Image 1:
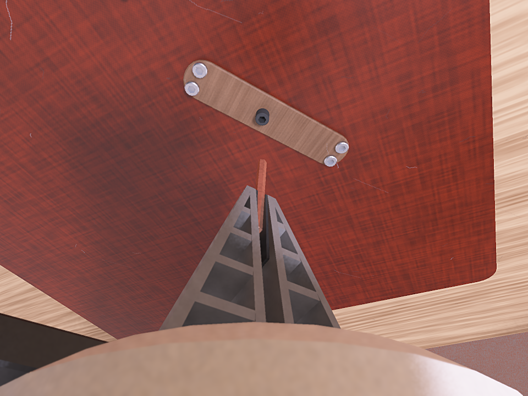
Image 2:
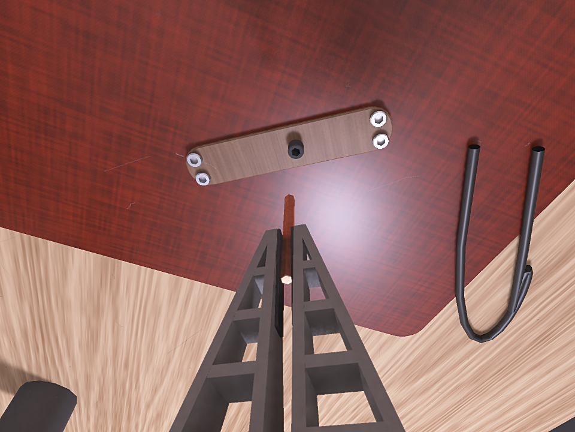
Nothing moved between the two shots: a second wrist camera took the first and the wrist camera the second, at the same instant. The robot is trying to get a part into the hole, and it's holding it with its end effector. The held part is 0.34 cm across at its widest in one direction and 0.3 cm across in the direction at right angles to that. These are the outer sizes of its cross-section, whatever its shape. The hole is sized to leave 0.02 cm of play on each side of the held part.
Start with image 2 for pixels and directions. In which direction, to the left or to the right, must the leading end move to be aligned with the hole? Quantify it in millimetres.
right, 1.9 mm
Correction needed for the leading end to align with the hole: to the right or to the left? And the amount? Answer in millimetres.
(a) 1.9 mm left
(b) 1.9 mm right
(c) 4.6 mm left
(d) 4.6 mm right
b
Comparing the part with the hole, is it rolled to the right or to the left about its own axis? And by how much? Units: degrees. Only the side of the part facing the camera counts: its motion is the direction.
Unclear from this view: somewhere between 5 degrees left and 26 degrees right. I'd look again from closer, or from another side.
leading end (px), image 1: [262, 162]
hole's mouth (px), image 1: [262, 119]
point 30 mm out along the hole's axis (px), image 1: [258, 156]
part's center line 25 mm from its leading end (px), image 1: [258, 205]
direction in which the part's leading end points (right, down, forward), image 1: [0.04, -0.66, 0.75]
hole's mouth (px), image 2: [295, 152]
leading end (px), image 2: [289, 198]
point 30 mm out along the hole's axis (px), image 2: [295, 192]
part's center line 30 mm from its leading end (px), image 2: [287, 261]
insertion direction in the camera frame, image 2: [0.02, -0.59, 0.80]
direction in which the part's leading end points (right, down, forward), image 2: [0.02, -0.59, 0.80]
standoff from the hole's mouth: 32.7 mm
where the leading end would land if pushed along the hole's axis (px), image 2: [291, 153]
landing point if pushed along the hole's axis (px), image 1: [265, 121]
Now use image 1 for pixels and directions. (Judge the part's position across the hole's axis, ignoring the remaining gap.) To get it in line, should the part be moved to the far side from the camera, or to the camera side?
To the camera side, 0.8 mm.
